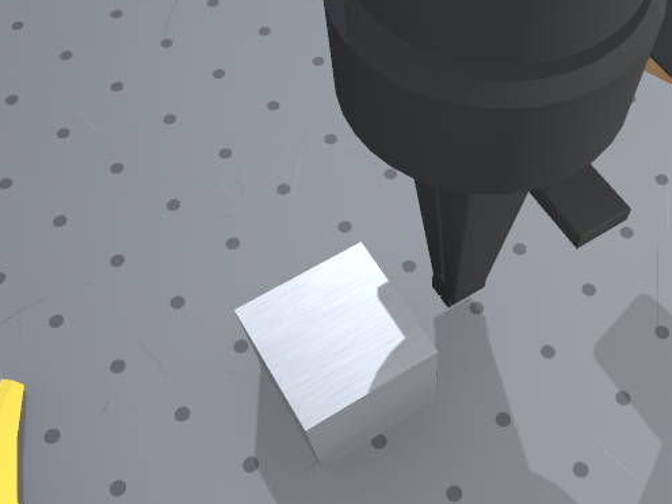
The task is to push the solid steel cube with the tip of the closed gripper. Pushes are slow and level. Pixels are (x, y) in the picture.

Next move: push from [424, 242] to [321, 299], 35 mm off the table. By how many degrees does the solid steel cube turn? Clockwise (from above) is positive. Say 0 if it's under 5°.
-32
